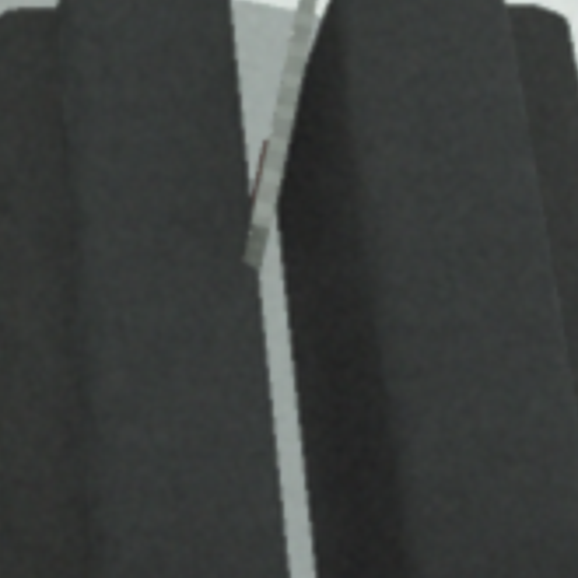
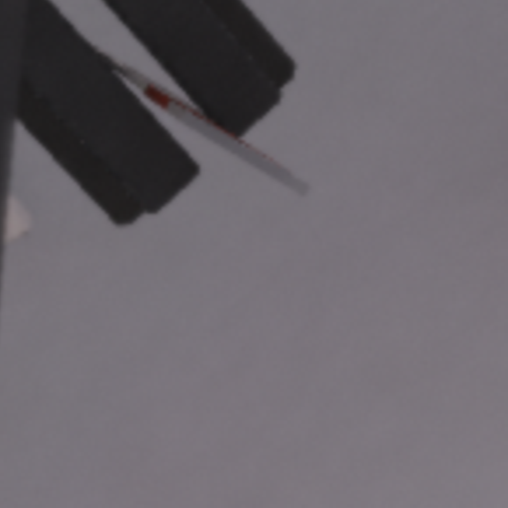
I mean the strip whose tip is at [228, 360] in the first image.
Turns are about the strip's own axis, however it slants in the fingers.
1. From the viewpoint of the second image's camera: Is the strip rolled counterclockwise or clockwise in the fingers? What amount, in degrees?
counterclockwise, 15 degrees
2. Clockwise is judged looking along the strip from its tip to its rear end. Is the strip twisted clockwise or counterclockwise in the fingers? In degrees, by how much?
counterclockwise, 15 degrees
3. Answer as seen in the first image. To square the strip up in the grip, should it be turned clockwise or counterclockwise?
counterclockwise
